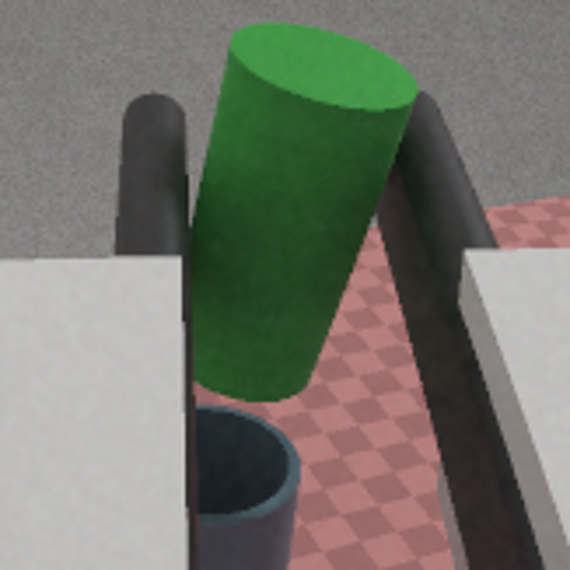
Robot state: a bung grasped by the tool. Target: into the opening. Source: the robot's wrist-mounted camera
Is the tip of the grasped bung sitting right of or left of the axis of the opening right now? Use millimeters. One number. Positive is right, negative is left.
3
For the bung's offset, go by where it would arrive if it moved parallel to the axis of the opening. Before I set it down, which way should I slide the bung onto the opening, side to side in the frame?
Left
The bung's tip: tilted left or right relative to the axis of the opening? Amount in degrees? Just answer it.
10° left
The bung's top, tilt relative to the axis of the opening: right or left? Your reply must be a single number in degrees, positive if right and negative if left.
10
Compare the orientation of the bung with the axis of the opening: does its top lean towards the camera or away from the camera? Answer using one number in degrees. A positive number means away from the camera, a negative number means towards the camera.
0
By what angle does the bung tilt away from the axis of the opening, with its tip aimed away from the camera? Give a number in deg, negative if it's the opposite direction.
0
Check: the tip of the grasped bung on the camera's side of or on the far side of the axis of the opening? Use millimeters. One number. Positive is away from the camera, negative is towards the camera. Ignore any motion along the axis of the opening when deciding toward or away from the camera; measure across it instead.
9
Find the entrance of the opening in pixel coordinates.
(207, 459)
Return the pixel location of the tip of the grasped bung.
(240, 355)
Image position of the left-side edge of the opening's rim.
(125, 453)
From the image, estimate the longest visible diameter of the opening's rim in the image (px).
164
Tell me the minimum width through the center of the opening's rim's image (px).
104
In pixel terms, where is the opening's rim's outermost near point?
(202, 514)
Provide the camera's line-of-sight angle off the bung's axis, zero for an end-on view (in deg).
56
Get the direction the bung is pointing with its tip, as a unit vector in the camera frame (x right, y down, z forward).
[-0.20, 0.83, 0.53]
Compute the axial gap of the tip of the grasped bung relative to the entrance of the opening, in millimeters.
12
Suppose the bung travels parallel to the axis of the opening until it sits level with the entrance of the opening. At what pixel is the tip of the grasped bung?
(234, 421)
